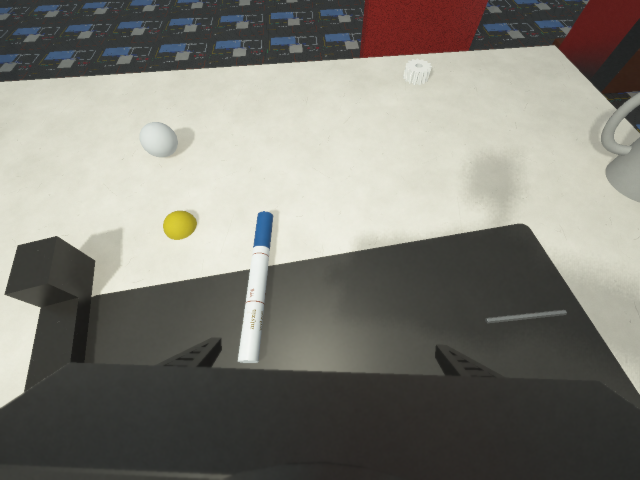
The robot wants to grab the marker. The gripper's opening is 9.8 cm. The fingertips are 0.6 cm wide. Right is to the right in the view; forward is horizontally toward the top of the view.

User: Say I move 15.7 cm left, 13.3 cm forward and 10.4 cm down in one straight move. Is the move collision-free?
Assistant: No
